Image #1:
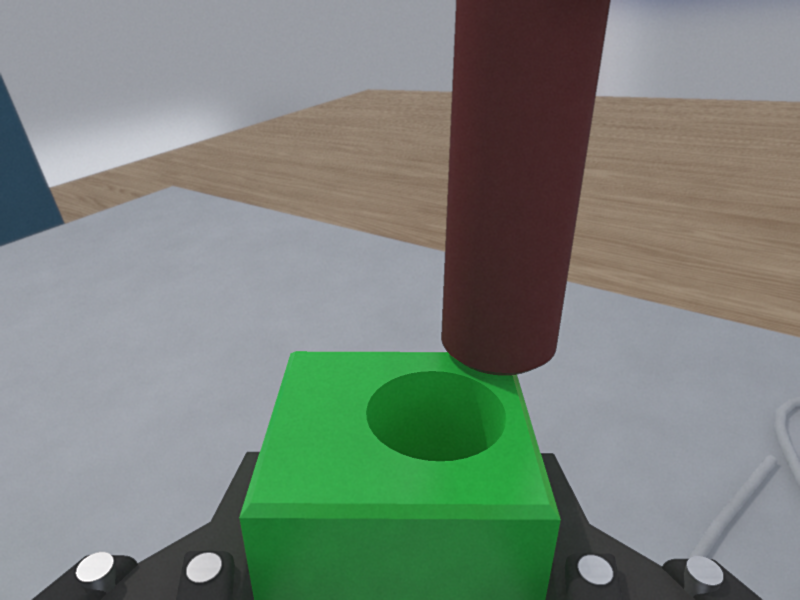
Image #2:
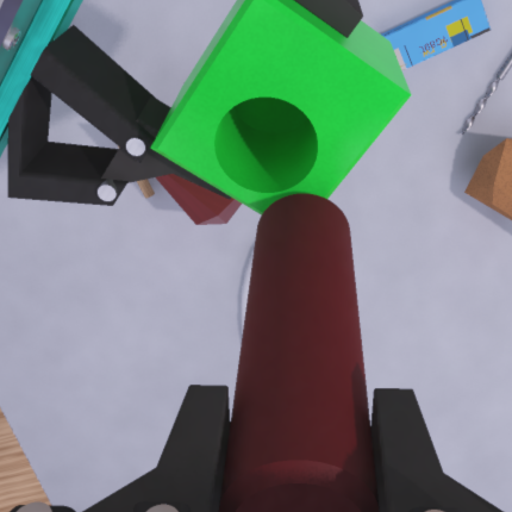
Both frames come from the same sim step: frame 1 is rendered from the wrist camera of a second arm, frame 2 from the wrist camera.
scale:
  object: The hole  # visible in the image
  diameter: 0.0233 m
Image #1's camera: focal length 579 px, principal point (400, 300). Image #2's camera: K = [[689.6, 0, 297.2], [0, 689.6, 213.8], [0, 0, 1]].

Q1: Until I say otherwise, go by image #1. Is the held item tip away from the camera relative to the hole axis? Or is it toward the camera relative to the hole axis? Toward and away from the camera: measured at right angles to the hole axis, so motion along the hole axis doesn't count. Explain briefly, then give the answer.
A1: Image #1: leading end at (497, 348), hole at (435, 411)
Image #2: leading end at (303, 231), hole at (266, 146)
Let g be the gap along the axis, d the offset away from image #1's camera, and s the offset to the right in image #1
s ≈ 10.1 mm
In image #1 it looks 12.8 mm out along the axis: 0.78 g + 0.63 d - 0.04 s = 12.8
In image #2 it looks 11.6 mm across the axis (right is positive): 0.83 d - 0.56 s = 11.6
Solving: g = 0.1 mm, d = 20.8 mm
=> away
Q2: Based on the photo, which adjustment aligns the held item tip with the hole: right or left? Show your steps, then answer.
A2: Leading end at (497, 348), hole at (435, 411)
Gap along the axis ≈ 0.1 mm
Pushed straight in, it lands at (497, 349)
Its miss has a component of 56.3 px right
Scale that way ≈ 5.55 px/mm
Offset = 56.3 / 5.55 = 10.1 mm
=> left
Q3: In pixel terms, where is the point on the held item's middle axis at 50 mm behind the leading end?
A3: (523, 77)
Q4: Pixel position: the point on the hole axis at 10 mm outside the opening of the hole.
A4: (437, 361)
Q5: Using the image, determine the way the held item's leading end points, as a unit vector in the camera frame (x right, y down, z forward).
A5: [0.00, 0.88, 0.47]
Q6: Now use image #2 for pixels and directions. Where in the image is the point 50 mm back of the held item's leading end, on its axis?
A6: (301, 373)
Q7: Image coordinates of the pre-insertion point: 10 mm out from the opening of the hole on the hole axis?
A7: (263, 165)
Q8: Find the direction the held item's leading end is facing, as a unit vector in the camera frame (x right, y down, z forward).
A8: [0.02, -0.48, 0.88]
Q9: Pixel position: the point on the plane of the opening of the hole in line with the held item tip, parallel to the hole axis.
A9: (303, 230)
